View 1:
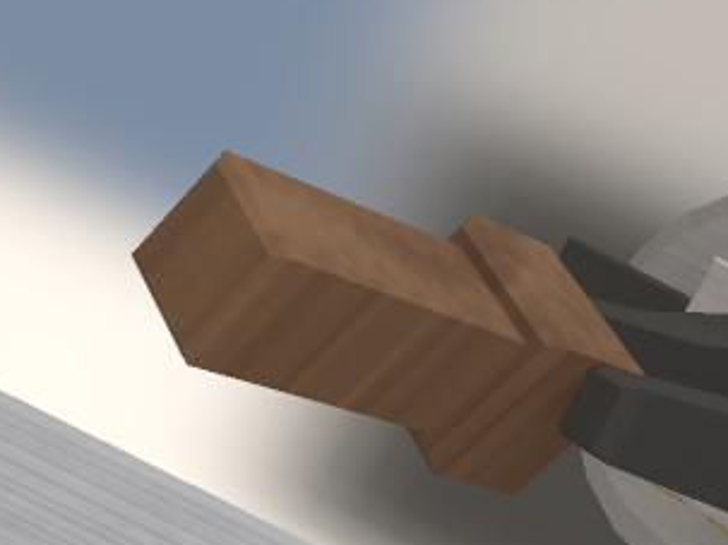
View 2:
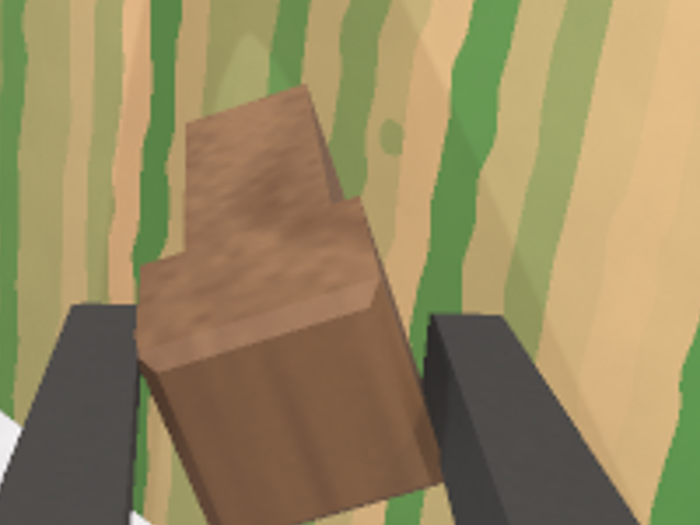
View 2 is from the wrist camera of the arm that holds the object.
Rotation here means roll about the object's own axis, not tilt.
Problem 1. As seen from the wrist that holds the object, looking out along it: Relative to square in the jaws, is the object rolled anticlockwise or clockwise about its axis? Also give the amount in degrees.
anticlockwise, 21°

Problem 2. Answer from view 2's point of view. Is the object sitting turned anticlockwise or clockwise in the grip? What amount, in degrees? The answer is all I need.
anticlockwise, 21°

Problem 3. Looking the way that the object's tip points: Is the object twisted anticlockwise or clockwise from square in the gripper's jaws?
anticlockwise

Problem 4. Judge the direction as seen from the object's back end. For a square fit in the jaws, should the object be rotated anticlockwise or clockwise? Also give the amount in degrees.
clockwise, 21°
